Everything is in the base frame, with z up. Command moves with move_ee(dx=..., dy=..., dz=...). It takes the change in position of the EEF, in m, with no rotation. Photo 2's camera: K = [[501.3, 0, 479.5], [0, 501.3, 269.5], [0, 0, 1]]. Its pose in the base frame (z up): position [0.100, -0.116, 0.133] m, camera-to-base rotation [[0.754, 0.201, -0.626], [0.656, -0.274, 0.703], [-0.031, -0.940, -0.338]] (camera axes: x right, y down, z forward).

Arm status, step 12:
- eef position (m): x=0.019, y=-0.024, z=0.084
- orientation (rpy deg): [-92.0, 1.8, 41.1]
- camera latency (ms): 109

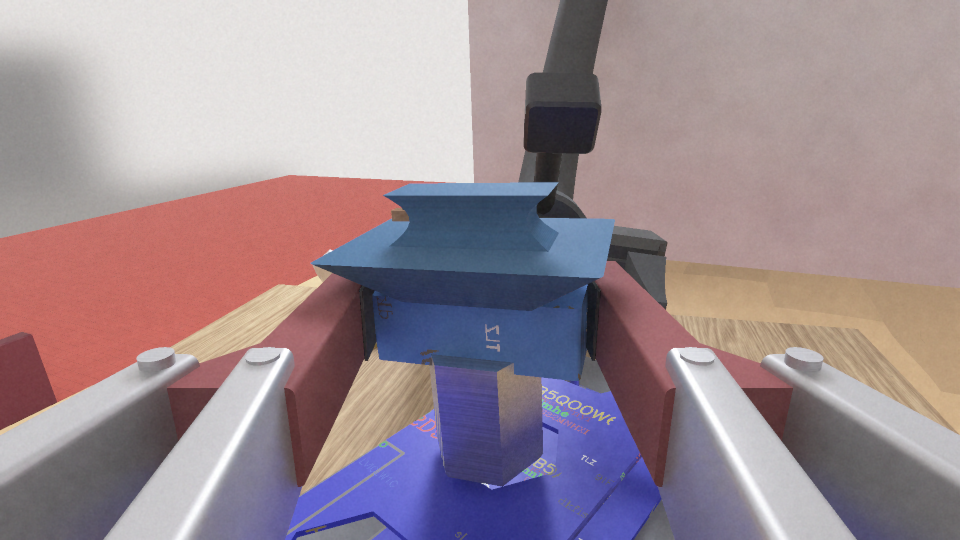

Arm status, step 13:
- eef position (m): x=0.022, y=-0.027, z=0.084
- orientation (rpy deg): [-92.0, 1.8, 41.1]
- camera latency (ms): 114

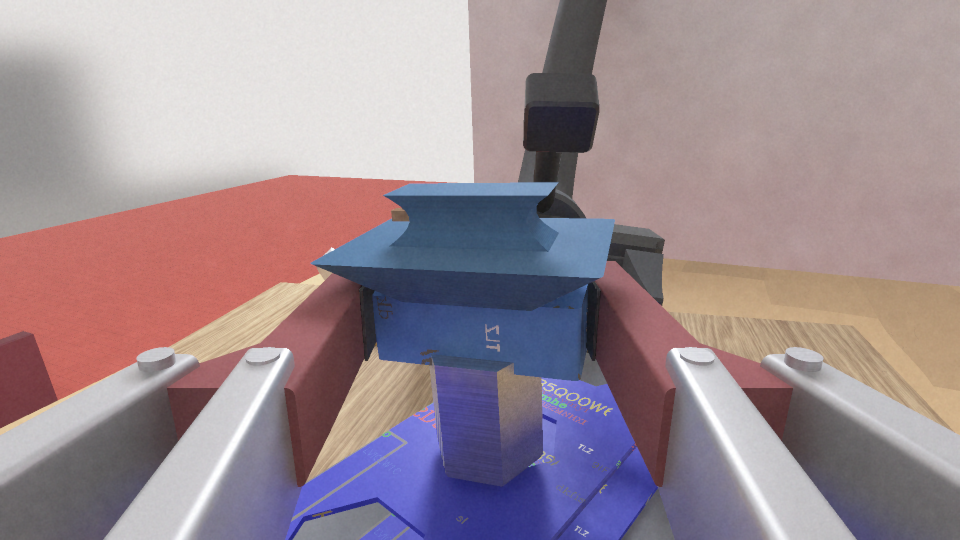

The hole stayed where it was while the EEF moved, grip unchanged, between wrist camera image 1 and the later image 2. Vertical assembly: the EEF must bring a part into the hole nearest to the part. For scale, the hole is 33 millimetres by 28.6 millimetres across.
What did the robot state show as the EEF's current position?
x=0.022, y=-0.027, z=0.084
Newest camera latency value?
114 ms
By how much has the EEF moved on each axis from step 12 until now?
x=0.003, y=-0.003, z=0.000
